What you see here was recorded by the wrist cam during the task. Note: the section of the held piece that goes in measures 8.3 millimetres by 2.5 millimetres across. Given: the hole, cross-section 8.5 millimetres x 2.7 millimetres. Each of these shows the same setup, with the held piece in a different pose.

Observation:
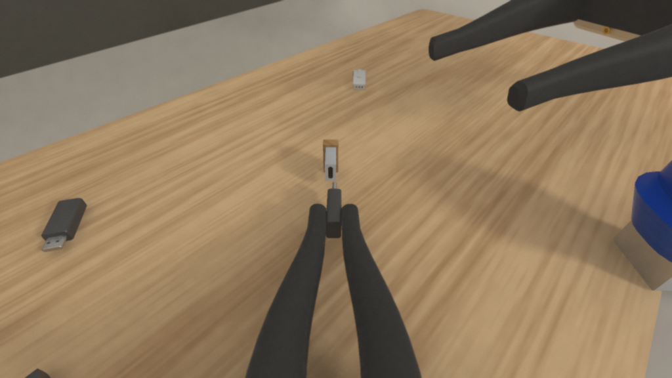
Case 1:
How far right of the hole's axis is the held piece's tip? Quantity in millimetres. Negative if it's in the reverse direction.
2.3
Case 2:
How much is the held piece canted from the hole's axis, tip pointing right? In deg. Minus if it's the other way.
1
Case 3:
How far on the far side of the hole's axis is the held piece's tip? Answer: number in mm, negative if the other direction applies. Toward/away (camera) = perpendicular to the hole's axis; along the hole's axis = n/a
2.6
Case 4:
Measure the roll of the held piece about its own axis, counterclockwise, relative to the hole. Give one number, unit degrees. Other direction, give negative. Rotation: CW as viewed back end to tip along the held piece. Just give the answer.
0
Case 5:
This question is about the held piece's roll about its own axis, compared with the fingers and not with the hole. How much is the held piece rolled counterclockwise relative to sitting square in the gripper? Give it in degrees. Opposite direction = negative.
0
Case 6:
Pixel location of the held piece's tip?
(334, 187)
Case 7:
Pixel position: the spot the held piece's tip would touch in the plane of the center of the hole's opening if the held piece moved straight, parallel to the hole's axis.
(334, 176)
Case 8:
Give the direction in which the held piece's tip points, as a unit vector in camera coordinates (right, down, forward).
[0.02, -0.66, 0.75]

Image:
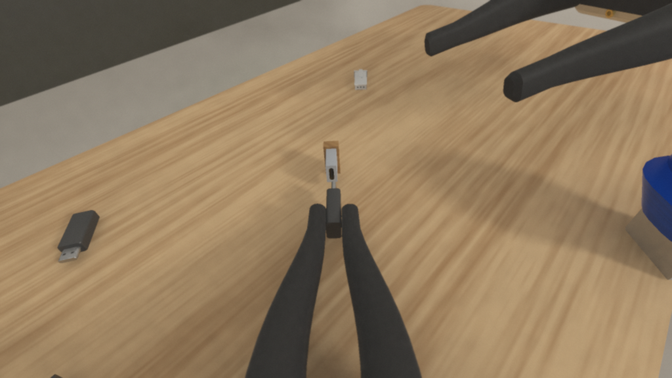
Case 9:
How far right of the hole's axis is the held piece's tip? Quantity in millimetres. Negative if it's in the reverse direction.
1.3
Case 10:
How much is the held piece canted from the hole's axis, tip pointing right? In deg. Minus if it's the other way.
0
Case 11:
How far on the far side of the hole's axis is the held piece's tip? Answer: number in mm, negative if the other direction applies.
0.9
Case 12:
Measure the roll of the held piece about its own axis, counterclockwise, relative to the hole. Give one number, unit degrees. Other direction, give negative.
-1
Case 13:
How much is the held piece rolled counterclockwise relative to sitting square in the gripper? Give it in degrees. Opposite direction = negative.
2
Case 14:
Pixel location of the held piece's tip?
(333, 186)
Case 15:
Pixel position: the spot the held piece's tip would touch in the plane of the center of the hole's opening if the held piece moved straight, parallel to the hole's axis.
(333, 175)
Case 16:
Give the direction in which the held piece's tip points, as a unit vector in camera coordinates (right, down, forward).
[0.00, -0.68, 0.74]

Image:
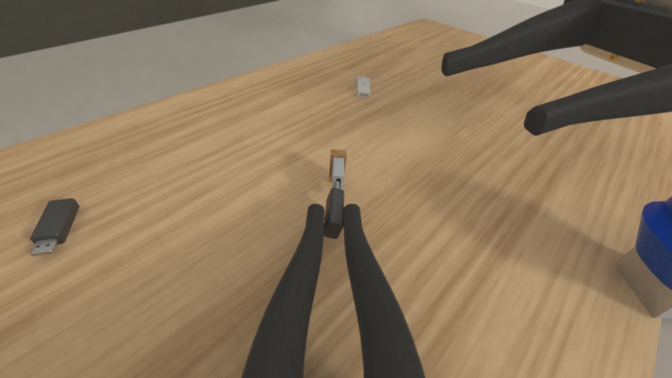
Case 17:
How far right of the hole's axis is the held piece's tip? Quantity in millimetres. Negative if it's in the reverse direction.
-1.3
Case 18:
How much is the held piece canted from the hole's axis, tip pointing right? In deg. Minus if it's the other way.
2
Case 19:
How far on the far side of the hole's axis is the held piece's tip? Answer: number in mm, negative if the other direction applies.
-0.2
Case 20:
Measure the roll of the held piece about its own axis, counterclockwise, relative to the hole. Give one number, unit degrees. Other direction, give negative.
-13
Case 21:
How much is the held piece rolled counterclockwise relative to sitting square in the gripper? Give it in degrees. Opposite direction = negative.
-17
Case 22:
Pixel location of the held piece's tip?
(335, 186)
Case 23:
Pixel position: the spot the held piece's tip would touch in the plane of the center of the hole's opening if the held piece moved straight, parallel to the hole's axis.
(335, 183)
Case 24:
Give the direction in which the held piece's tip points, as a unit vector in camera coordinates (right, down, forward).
[0.04, -0.68, 0.73]

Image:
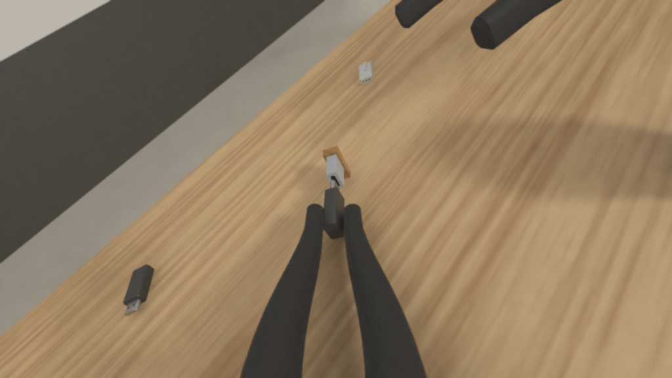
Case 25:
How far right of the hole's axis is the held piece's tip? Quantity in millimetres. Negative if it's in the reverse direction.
0.0
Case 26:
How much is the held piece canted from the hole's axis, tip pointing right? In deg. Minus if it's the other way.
2
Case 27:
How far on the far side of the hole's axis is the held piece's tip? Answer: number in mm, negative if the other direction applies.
0.0
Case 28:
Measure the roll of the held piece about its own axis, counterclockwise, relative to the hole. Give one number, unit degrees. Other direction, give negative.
1
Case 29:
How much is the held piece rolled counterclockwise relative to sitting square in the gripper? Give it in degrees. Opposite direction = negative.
25
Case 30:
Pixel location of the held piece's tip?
(335, 185)
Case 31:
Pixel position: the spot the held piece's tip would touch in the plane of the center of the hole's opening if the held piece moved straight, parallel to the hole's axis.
(335, 181)
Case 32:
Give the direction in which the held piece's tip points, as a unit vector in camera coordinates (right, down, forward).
[0.03, -0.72, 0.69]
